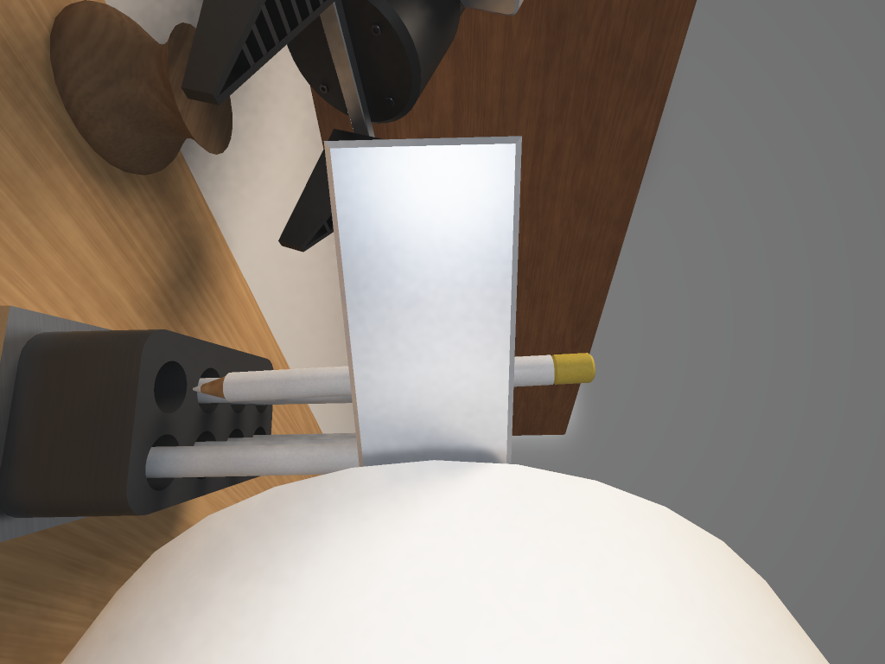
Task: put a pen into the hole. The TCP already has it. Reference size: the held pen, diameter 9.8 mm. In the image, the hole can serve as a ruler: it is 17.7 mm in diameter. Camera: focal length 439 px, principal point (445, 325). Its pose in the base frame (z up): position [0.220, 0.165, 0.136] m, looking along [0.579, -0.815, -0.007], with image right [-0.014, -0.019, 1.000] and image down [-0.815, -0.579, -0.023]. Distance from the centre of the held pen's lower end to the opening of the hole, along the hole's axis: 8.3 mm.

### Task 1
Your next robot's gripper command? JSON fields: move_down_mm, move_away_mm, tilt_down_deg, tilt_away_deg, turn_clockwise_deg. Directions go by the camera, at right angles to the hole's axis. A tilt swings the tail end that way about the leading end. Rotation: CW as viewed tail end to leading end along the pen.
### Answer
{"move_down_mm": -0.9, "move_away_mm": 1.1, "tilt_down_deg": 2, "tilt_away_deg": 1, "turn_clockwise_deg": 0}

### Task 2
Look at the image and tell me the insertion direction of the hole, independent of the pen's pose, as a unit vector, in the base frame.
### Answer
[0.00, 0.00, -1.00]

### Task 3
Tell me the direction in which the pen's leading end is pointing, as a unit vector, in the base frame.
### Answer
[-0.02, -0.03, -1.00]

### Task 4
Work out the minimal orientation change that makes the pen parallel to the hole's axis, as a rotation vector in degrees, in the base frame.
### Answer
[2, -1, 0]

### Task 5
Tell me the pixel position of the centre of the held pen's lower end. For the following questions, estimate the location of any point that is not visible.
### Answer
(193, 389)

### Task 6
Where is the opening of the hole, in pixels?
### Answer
(171, 387)

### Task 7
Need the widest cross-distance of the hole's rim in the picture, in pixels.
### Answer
53 px

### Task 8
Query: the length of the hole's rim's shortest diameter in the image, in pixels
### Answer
32 px

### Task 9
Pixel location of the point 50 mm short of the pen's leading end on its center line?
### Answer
(341, 381)

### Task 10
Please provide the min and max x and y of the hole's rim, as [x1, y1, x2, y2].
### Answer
[153, 360, 186, 413]

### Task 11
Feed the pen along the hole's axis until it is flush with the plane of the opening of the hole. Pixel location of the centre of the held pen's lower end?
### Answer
(169, 389)
